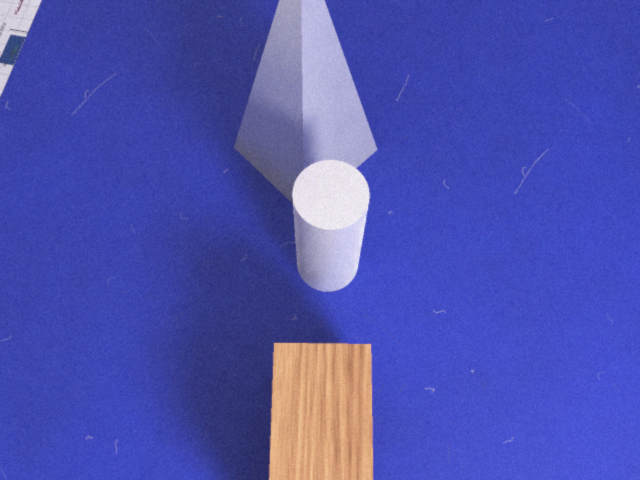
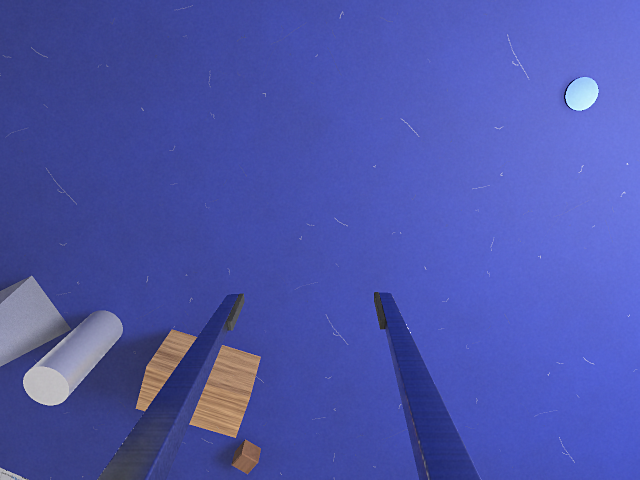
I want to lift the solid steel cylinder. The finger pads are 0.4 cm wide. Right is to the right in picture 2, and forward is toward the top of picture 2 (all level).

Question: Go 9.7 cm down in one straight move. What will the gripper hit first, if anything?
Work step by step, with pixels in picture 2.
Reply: Path of the gripper's tip: (308, 296) to (316, 229)
Height above the table: 16.3 cm to 6.7 cm
Nothing is in the way.
Answer: Nothing
